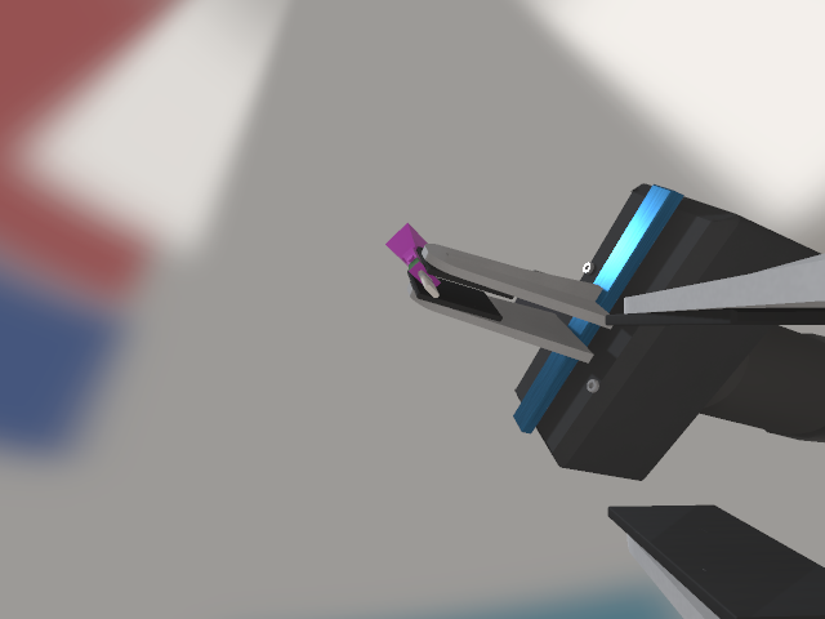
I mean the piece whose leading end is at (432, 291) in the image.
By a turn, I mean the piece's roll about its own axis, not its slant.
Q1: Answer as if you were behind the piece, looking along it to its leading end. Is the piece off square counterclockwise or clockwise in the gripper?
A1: Counterclockwise
